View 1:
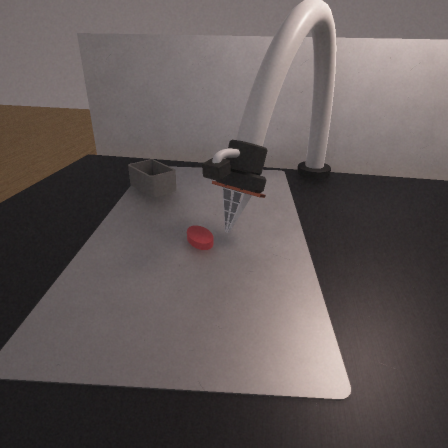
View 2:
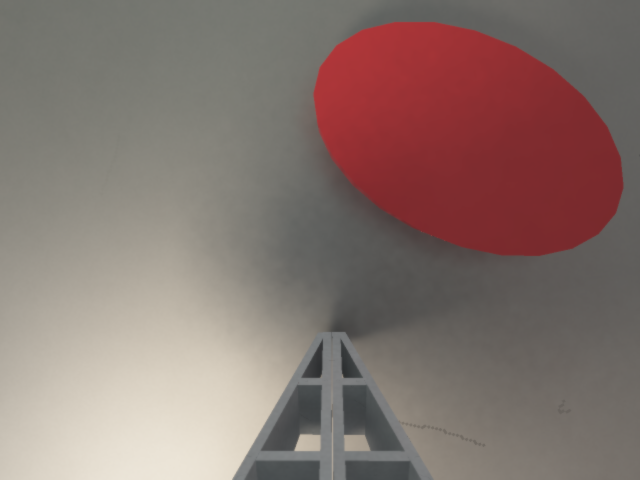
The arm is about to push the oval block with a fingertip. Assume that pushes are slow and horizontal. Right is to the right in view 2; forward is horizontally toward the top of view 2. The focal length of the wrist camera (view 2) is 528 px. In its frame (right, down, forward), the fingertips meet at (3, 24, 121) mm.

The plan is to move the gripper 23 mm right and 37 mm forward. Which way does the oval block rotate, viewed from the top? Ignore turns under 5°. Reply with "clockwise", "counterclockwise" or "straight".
straight

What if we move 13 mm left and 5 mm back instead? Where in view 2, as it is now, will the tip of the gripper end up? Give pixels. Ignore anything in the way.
(276, 367)

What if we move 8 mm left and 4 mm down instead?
(297, 341)
